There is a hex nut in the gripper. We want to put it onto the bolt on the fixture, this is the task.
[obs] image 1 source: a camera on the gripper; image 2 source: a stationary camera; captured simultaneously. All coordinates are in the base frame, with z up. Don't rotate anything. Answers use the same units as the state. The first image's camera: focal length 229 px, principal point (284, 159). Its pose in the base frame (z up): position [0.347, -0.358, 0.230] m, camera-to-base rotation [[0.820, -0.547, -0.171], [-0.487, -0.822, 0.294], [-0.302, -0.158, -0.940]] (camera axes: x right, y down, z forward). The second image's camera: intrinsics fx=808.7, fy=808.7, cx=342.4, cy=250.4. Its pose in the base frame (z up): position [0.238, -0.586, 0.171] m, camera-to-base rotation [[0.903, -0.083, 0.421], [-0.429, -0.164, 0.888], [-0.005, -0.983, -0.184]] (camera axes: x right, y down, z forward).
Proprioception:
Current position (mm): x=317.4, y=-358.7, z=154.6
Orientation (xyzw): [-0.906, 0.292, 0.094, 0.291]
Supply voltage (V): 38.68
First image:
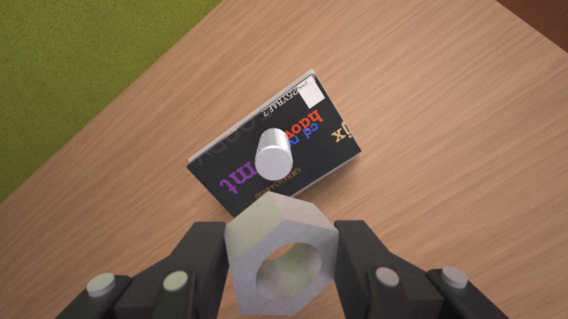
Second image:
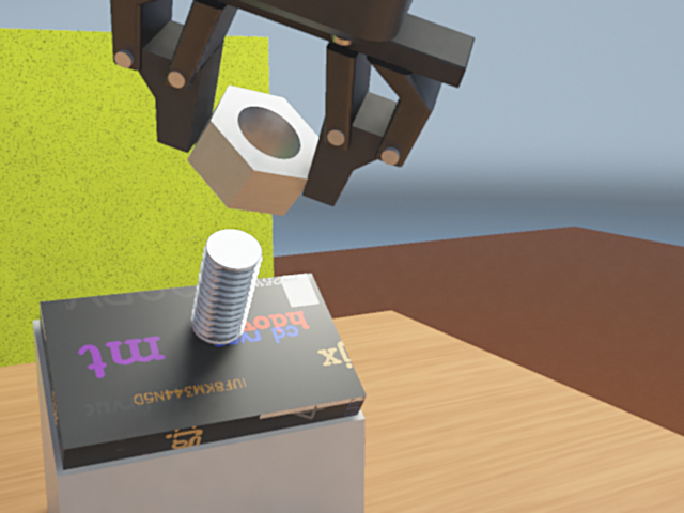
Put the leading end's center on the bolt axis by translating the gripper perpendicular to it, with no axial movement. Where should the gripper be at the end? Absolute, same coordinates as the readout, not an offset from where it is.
x=323.8, y=-351.6, z=159.7

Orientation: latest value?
[-0.906, 0.292, 0.094, 0.291]

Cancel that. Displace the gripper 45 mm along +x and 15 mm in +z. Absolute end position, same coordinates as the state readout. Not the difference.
x=362.4, y=-358.7, z=169.6
